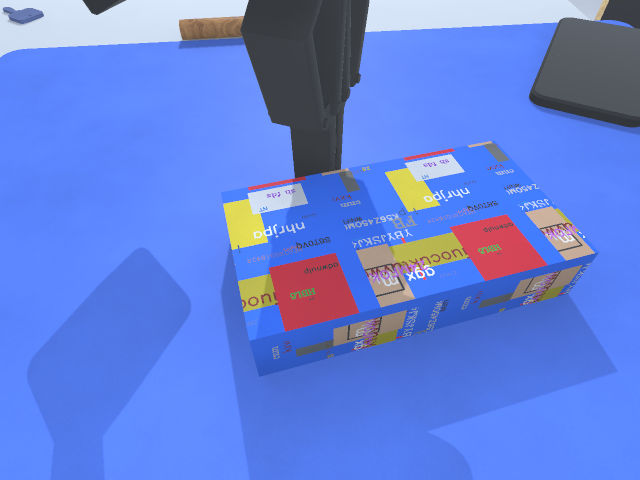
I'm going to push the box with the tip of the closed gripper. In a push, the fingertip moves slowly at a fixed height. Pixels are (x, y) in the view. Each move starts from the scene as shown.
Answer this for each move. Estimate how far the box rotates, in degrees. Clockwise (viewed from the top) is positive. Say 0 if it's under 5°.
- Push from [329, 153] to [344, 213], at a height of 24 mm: -17
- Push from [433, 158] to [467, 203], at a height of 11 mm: 19
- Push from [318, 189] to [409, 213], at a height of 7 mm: 18
